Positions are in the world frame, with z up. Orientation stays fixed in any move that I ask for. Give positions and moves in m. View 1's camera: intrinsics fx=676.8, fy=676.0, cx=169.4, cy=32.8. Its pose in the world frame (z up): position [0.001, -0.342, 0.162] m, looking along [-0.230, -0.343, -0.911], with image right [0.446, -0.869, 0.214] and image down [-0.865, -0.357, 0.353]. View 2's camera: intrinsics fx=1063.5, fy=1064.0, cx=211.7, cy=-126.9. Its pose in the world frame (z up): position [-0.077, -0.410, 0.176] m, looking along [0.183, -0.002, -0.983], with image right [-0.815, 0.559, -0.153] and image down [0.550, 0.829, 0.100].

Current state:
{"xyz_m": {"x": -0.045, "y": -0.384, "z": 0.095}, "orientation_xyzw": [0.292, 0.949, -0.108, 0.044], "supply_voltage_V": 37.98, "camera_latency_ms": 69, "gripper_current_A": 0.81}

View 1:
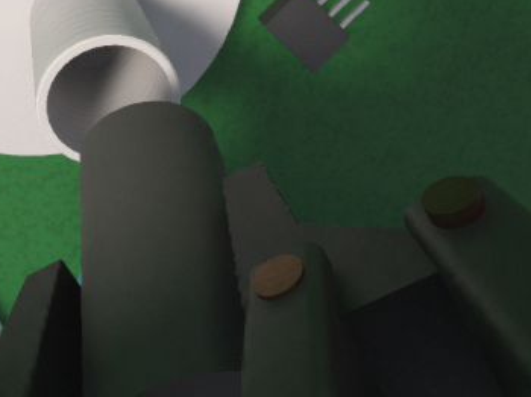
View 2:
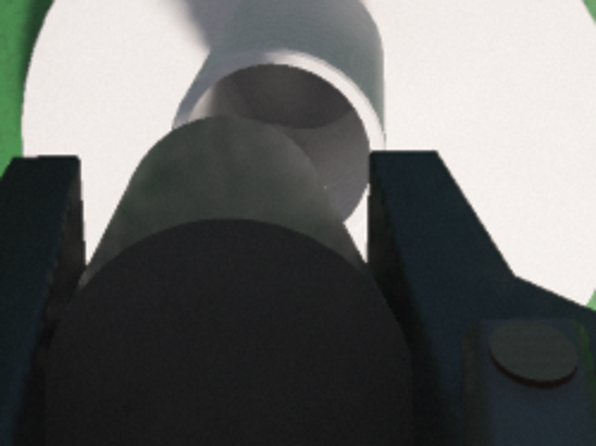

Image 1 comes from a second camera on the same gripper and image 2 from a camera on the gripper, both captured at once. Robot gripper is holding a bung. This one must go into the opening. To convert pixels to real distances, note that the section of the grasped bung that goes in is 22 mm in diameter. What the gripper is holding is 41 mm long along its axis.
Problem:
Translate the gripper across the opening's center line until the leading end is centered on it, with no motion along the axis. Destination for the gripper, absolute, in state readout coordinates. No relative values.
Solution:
{"x": -0.047, "y": -0.382, "z": 0.095}
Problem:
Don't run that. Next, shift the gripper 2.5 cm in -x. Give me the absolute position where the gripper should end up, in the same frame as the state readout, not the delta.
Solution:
{"x": -0.070, "y": -0.384, "z": 0.095}
